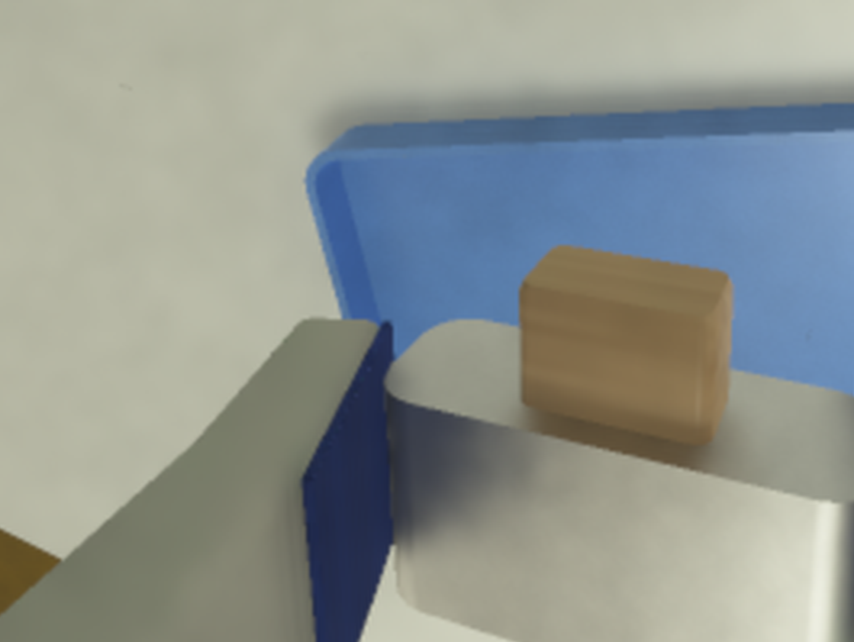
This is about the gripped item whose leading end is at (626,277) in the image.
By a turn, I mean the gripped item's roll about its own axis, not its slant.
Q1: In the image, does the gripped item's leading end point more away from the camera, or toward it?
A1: Toward
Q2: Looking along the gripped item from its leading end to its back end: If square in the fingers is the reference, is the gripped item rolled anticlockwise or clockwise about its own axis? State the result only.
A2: Clockwise
